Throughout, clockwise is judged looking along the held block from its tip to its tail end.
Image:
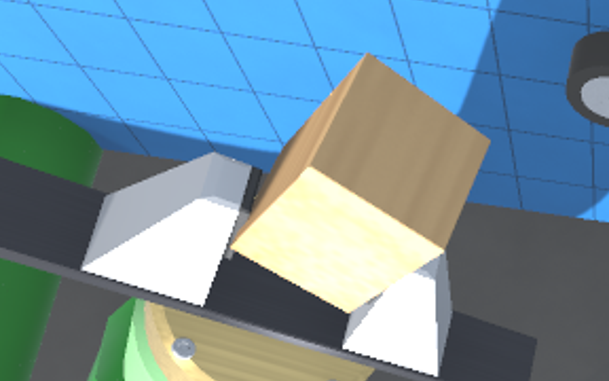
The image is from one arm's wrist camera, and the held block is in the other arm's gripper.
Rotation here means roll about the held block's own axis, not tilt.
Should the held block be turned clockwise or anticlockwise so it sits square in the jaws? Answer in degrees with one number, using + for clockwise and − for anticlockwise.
-10
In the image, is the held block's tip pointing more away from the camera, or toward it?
Toward
